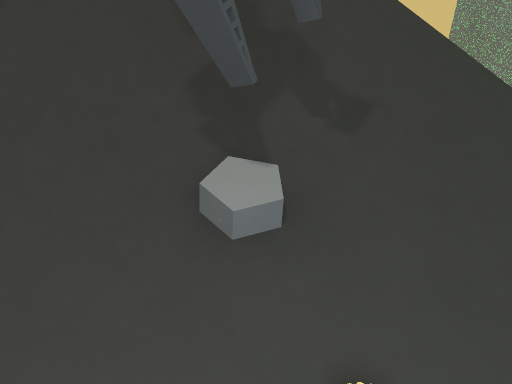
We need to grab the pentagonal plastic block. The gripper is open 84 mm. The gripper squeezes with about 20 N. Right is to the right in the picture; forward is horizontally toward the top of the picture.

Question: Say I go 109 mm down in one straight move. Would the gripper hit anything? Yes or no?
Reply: Yes
